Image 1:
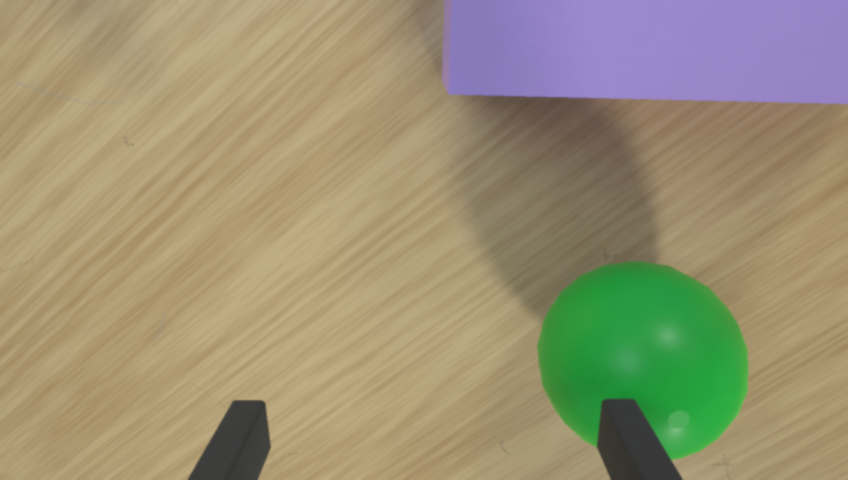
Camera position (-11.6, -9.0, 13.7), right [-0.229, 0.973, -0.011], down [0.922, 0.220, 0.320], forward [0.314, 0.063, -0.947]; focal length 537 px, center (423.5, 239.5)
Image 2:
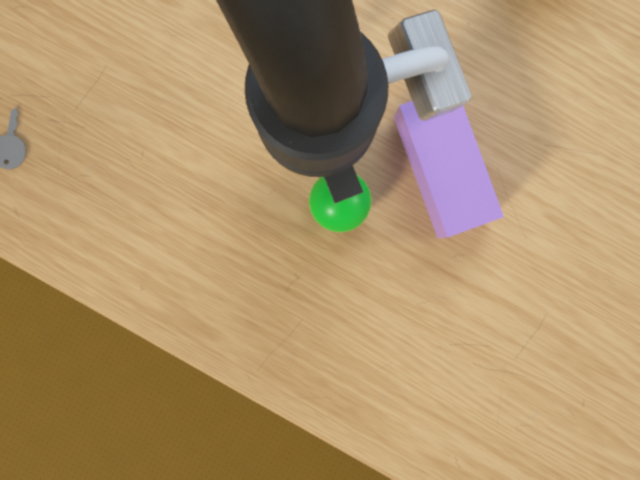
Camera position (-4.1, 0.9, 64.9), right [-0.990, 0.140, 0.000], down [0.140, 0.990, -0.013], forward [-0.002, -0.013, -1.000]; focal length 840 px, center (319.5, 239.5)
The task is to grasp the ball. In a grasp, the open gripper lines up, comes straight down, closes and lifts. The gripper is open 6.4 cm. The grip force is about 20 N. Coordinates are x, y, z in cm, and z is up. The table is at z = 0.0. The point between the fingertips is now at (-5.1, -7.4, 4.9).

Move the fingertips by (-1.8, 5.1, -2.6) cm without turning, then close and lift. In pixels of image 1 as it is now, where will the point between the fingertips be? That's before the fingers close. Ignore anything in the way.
(658, 332)

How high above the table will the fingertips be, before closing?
2.3 cm

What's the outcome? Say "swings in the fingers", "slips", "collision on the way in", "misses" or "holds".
holds
